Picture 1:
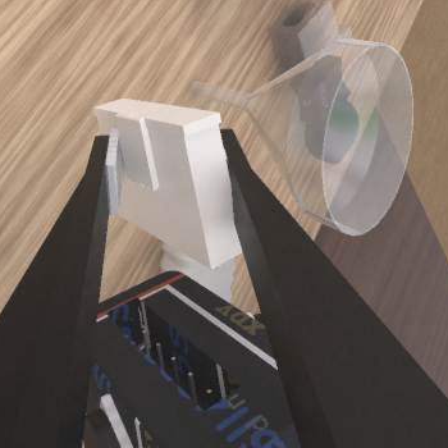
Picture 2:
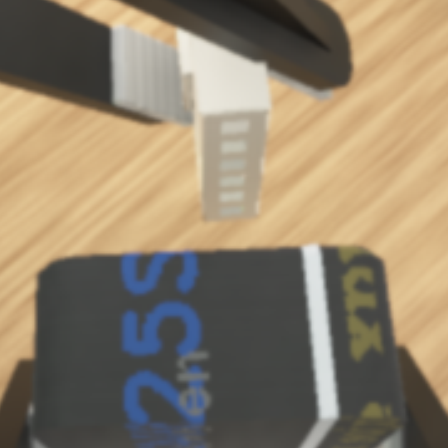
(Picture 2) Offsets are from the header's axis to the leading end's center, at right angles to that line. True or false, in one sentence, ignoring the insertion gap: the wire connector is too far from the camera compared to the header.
True, it is too far from the camera.

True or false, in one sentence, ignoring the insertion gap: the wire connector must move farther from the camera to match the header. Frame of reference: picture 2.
False, it must not move farther from the camera.

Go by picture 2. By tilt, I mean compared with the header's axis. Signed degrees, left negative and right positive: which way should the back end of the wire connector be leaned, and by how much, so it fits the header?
+3°

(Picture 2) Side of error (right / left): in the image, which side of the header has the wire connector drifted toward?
Right
